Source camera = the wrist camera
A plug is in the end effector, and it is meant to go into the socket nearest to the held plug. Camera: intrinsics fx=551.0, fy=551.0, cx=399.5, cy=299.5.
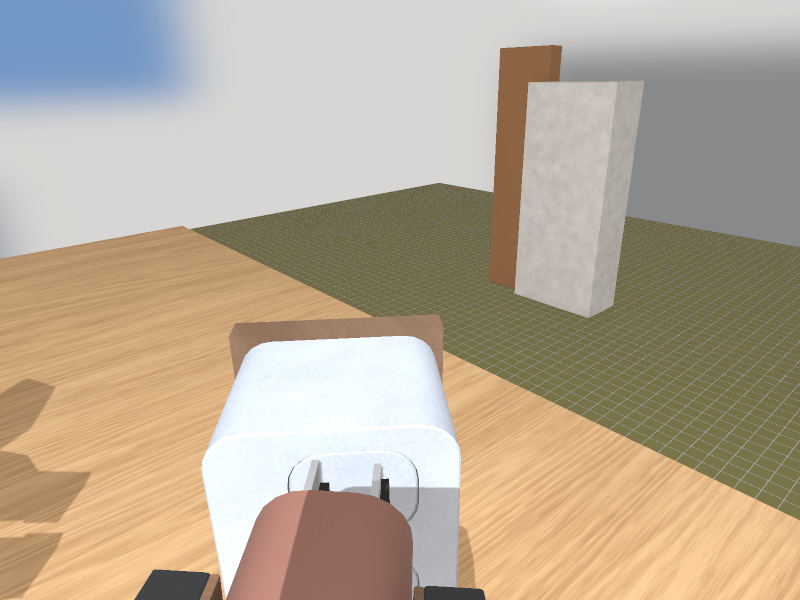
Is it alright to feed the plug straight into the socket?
Not yet. Tilt the plug's back end 6° right, pivoting on its tip. Roll it 3° counterclockwise, as seen from its back end. Shift the plug 2 mm right and 7 mm away from the camera. Then slide it straight in.
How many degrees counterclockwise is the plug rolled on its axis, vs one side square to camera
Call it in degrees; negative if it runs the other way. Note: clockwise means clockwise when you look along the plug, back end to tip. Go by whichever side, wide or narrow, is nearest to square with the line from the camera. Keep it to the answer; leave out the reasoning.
9
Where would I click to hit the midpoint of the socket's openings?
(354, 494)
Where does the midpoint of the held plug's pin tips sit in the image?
(346, 473)
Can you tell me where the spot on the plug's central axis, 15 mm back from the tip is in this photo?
(336, 528)
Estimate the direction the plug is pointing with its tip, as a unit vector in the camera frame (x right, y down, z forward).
[0.04, -0.38, 0.93]
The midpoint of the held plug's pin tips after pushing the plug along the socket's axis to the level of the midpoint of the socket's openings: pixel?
(347, 466)
